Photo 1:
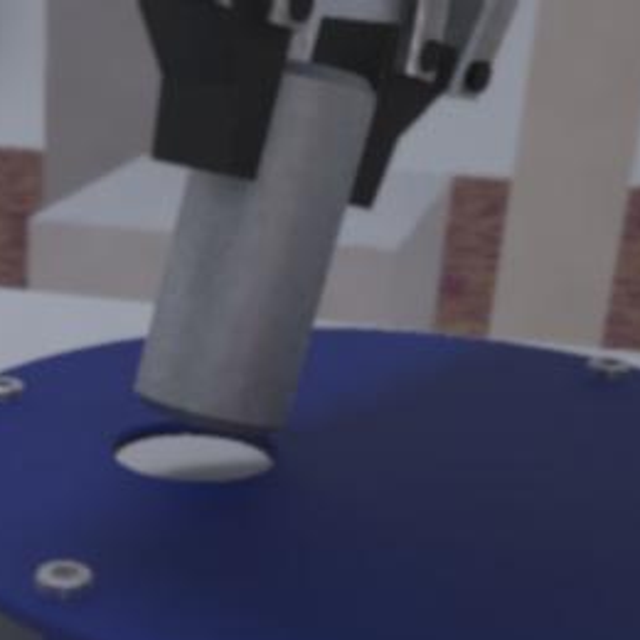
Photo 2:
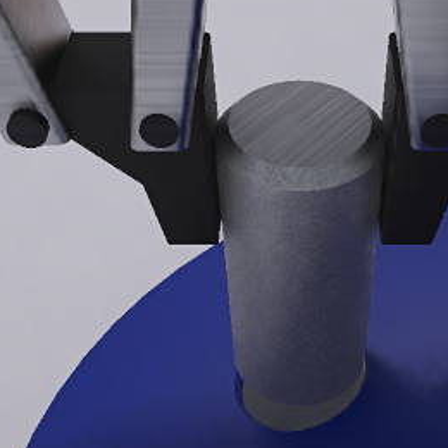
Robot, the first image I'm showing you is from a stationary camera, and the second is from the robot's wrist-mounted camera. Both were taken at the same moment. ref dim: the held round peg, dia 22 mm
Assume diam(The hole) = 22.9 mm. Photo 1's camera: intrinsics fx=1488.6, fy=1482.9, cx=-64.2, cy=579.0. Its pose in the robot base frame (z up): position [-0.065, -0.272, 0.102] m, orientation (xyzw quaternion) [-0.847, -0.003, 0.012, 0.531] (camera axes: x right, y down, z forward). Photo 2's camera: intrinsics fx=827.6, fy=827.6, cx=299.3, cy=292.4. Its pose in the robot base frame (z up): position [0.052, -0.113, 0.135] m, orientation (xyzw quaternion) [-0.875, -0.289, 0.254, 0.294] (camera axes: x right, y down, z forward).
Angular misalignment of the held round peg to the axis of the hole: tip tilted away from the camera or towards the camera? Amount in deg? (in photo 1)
12 deg towards
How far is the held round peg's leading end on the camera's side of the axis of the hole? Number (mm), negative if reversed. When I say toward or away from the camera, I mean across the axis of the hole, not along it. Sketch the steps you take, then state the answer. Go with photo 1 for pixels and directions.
Photo 1: tip at x=205, y=419, hole at x=194, y=449
Photo 2: tip at x=299, y=358, hole at x=300, y=371
Let g be the gap along the axis, d the offset away from photo 1's camera, and s the offset to the right in photo 1
s ≈ 1.4 mm
In photo 1 it looks 4.4 mm out along the axis: 0.94 g + 0.35 d = 4.4
In photo 2 it looks 0.9 mm across the axis (right is positive): 0.95 d + 0.32 s = 0.9
Solving: g = 4.5 mm, d = 0.5 mm
Answer: -0.5
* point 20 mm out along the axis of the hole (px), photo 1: x=202, y=314
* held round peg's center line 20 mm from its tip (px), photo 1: x=242, y=281
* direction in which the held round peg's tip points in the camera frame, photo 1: [-0.21, 0.94, 0.27]
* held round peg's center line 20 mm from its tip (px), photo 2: x=299, y=278
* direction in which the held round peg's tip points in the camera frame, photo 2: [0.00, 0.67, 0.74]
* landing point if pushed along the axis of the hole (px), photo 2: x=307, y=374
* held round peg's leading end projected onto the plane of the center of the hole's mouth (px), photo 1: x=203, y=448
